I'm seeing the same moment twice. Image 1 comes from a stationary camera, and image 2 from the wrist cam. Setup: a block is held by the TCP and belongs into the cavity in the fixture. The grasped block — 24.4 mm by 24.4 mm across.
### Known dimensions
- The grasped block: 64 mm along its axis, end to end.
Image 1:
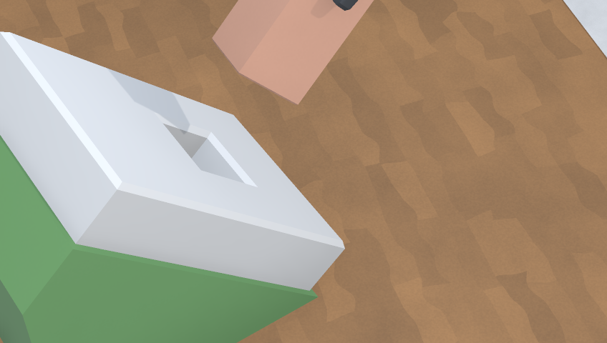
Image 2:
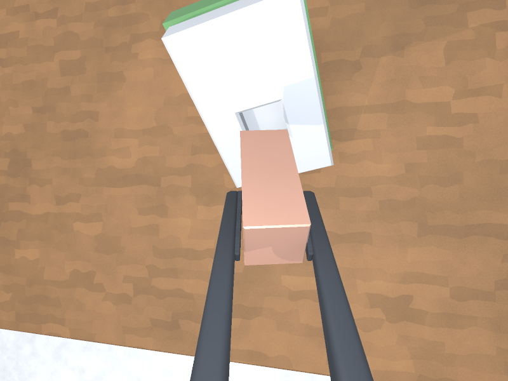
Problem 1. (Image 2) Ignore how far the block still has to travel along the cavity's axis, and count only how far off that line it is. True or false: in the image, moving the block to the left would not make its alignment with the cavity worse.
False
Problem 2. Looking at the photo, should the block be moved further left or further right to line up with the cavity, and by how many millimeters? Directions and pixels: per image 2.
Further right, 1.6 mm
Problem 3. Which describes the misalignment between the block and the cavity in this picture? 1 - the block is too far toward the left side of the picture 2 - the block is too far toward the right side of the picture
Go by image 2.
1
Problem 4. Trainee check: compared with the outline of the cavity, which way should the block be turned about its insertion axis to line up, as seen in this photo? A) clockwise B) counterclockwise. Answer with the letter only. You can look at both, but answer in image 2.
B
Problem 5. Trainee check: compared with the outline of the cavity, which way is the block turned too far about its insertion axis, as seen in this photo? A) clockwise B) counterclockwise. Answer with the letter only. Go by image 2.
A
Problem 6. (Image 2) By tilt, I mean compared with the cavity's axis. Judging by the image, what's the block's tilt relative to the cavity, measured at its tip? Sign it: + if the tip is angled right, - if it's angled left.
-3°
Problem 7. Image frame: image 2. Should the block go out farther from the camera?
Yes
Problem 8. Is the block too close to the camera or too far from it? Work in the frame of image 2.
Too close
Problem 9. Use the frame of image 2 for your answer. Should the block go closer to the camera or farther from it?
Farther
